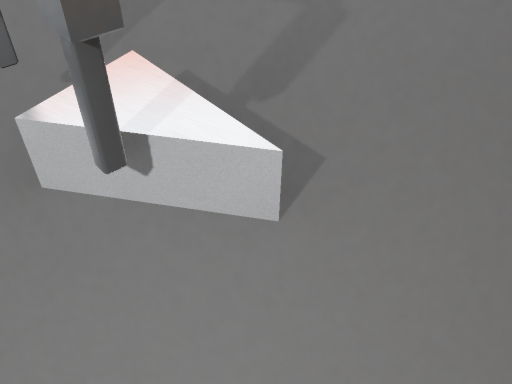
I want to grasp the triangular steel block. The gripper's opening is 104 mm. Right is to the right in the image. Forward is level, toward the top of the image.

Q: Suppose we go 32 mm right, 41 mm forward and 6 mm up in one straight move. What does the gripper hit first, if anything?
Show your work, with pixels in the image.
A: Path of the gripper's tip: (51, 107) to (134, 56)
Height above the table: 34 mm to 40 mm
After 12 mm, a finger hits the triangular steel block at (136, 132).
Answer: The triangular steel block
